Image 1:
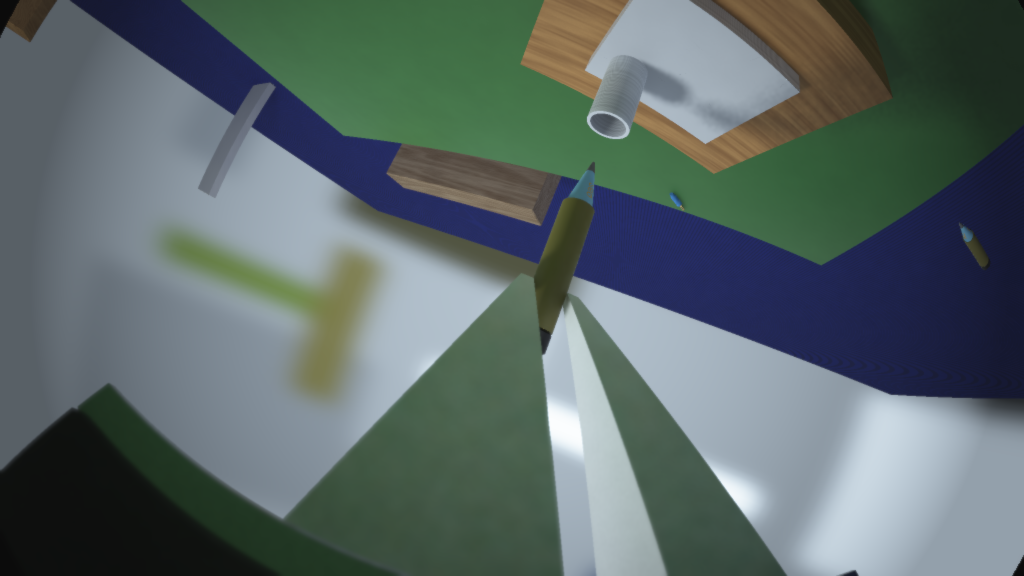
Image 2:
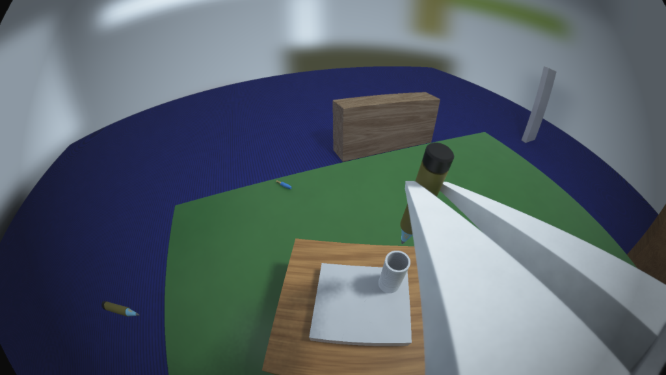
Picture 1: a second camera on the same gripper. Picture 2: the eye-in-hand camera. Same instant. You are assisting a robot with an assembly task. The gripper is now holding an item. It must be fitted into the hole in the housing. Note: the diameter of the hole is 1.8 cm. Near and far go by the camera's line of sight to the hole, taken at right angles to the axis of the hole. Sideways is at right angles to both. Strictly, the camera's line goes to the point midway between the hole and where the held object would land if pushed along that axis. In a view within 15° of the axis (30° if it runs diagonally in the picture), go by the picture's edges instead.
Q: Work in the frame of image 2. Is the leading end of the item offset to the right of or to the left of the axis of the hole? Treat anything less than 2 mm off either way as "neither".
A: neither
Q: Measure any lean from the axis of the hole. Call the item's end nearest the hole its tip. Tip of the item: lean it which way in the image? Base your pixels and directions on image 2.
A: Right
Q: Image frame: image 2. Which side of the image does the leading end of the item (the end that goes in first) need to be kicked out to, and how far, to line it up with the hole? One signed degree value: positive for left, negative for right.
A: -3.6°
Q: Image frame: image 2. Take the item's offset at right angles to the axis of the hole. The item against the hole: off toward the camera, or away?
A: away
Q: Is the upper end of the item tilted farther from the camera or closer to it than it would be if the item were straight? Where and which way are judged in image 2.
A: closer
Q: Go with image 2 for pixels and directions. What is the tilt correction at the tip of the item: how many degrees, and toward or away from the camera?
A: 7.7° toward the camera
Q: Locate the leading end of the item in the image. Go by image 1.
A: (593, 162)
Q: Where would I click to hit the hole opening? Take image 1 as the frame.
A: (607, 125)
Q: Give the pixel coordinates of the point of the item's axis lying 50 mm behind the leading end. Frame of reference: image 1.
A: (560, 257)
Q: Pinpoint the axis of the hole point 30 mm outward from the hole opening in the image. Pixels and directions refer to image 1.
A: (588, 176)
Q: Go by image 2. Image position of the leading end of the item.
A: (402, 243)
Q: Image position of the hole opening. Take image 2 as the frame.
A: (397, 261)
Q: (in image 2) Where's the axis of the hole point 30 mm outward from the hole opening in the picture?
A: (405, 238)
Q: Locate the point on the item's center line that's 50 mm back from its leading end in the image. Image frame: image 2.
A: (420, 202)
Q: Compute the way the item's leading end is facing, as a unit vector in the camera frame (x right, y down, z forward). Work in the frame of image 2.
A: [0.00, 0.67, 0.74]
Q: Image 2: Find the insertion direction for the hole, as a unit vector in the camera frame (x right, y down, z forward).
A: [0.00, 0.78, 0.63]
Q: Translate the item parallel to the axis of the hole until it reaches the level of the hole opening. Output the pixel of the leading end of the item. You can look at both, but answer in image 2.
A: (397, 258)
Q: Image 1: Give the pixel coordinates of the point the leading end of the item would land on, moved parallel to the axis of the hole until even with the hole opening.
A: (606, 128)
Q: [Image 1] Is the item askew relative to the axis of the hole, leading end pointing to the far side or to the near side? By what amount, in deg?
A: Far side, 8.4°
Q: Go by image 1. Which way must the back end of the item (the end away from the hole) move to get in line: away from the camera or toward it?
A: Away from the camera
